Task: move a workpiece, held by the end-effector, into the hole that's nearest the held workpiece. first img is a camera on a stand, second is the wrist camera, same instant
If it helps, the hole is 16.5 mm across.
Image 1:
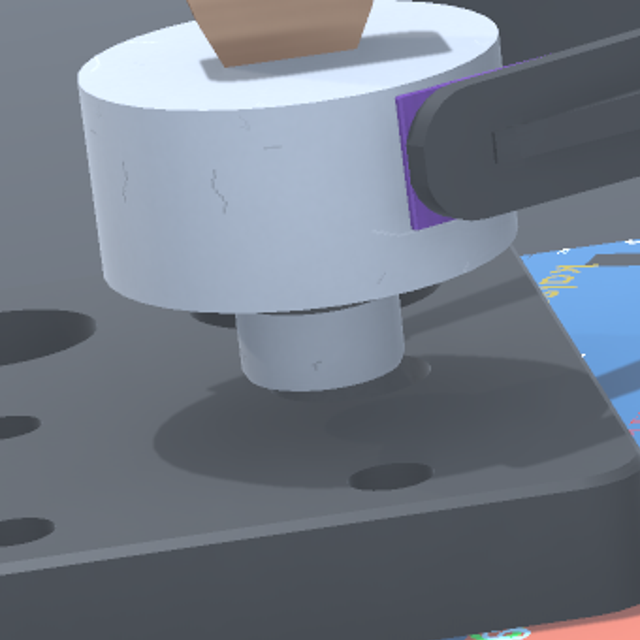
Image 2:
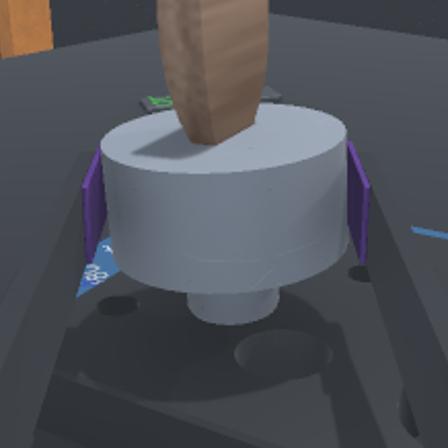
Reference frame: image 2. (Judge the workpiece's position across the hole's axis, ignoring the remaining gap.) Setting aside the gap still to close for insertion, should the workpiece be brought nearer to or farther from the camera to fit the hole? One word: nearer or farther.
nearer
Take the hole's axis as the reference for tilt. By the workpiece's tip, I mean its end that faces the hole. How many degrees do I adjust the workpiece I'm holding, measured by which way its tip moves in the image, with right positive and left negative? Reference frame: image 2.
-2°
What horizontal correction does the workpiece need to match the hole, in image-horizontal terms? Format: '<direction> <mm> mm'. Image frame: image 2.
right 8.5 mm
